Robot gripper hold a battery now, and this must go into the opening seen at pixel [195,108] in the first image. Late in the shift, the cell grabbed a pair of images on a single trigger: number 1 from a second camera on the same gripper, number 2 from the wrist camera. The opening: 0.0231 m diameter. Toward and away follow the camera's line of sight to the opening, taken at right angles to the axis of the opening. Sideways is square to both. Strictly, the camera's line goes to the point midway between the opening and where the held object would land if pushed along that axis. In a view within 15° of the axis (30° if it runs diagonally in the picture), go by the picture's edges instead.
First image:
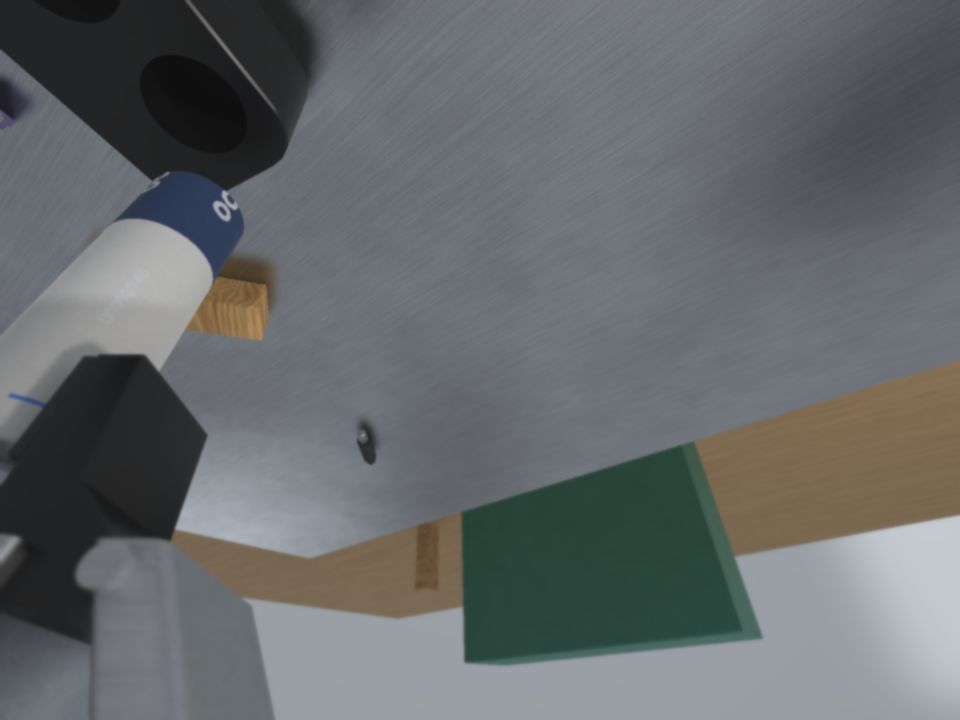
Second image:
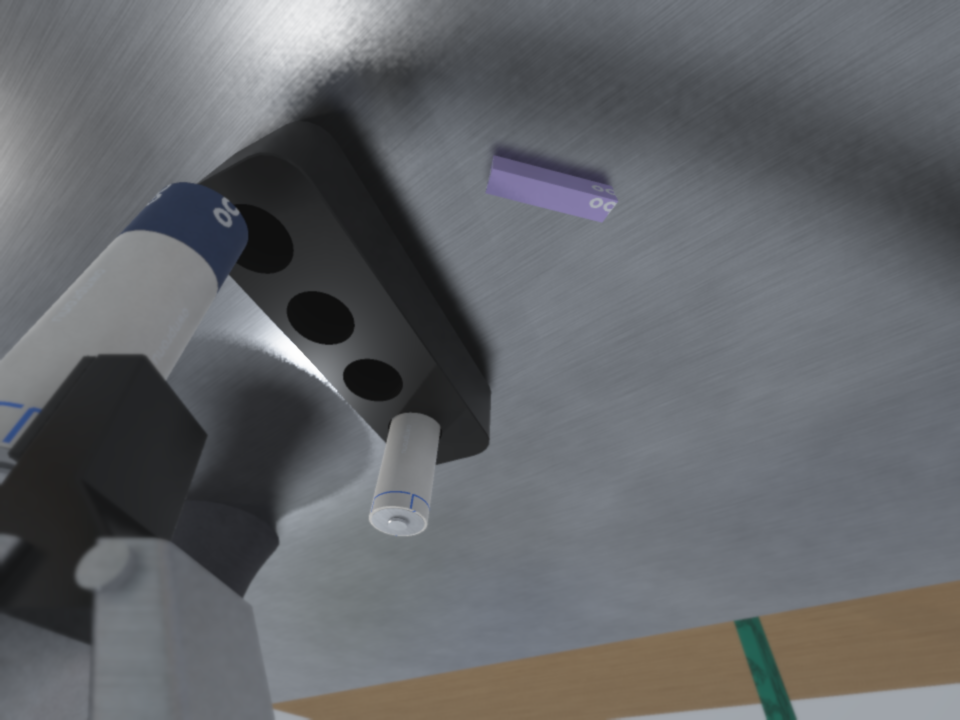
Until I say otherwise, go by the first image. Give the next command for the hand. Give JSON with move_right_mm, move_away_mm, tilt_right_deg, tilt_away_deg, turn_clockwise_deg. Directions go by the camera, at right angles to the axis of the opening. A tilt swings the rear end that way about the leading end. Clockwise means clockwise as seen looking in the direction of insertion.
{"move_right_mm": -11.0, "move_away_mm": -10.9, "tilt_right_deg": 6, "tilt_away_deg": 2, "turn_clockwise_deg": 0}
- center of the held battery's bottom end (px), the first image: [199, 212]
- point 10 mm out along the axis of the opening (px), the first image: [181, 128]
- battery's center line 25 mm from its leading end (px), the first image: [150, 275]
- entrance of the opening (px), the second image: [254, 240]
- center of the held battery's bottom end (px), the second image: [203, 221]
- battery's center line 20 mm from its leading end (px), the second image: [167, 270]
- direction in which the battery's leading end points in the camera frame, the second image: [0.00, -0.74, 0.67]
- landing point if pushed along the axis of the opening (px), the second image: [237, 190]
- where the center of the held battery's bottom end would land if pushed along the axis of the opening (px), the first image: [222, 167]
